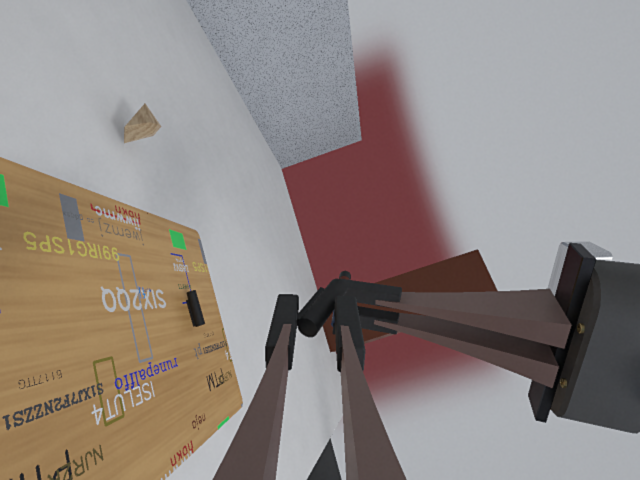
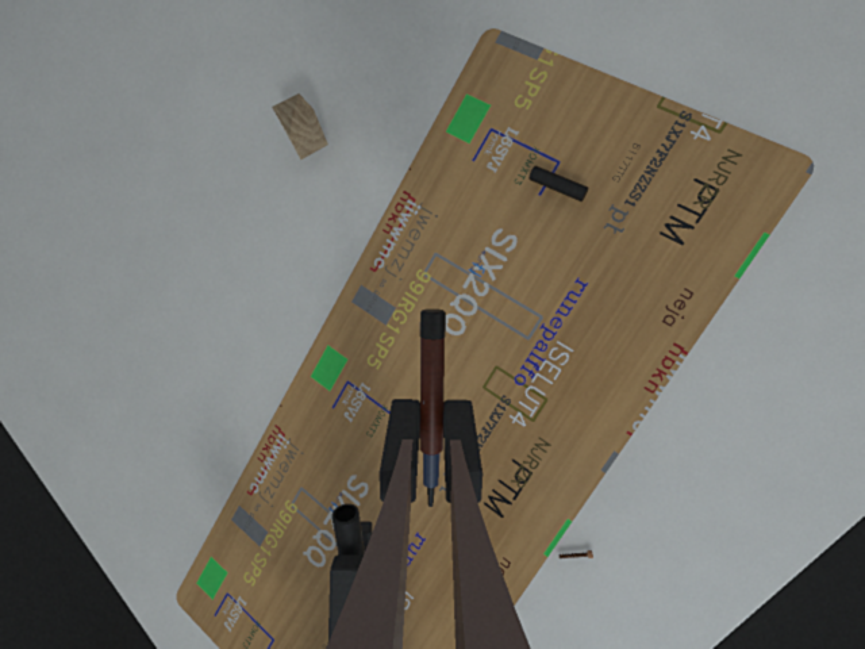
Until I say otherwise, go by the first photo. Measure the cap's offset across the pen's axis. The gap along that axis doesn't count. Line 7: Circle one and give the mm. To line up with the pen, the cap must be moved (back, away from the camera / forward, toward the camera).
Back, away from the camera, 31 mm
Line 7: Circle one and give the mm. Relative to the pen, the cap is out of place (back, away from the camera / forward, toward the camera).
Forward, toward the camera, 31 mm
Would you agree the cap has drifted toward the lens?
Yes
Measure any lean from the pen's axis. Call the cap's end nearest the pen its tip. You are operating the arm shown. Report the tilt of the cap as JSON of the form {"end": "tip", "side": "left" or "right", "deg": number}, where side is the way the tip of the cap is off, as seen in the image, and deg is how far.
{"end": "tip", "side": "right", "deg": 15}
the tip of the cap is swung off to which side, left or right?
right
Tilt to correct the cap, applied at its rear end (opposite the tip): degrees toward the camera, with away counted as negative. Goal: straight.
5°
